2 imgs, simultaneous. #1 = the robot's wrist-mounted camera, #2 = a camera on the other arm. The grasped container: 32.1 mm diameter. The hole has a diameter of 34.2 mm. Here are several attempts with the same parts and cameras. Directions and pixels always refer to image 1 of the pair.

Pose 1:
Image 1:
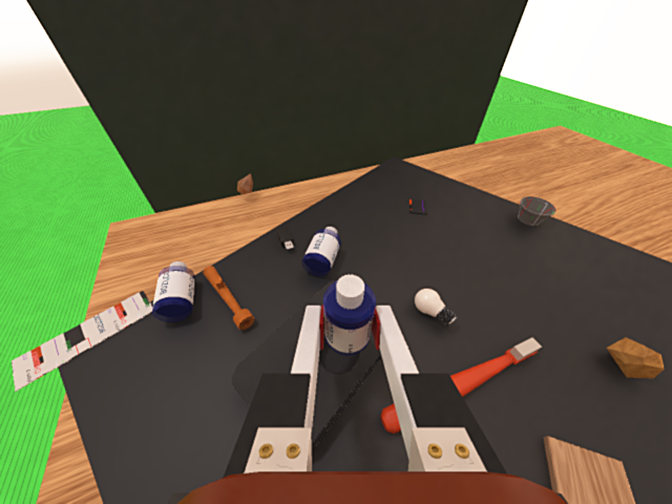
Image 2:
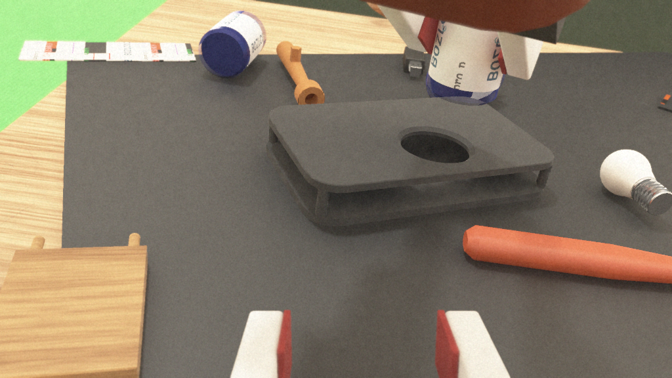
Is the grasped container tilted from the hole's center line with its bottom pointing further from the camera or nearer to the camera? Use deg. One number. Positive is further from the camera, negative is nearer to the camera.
0

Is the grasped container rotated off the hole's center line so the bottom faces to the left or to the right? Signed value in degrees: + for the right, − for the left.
0

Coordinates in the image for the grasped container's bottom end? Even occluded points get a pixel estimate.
(347, 335)

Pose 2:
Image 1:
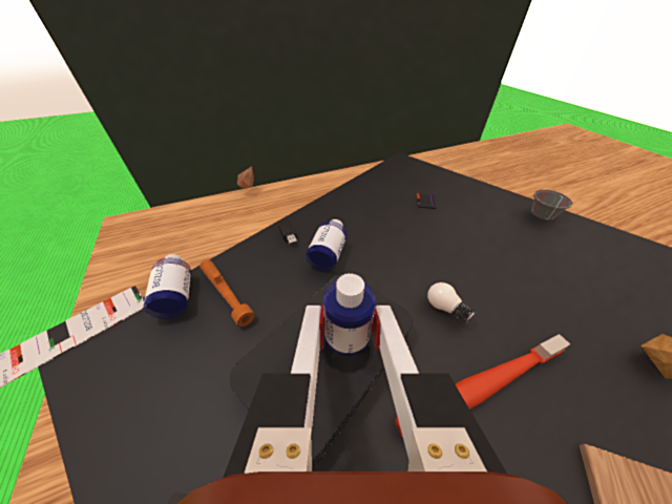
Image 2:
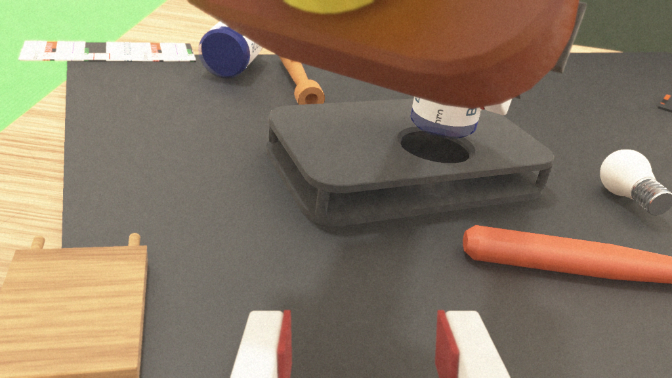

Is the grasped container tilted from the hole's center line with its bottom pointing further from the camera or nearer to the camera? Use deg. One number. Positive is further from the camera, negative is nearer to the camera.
0

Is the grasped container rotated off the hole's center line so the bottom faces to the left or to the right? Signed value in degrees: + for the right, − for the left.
0

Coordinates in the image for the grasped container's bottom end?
(347, 336)
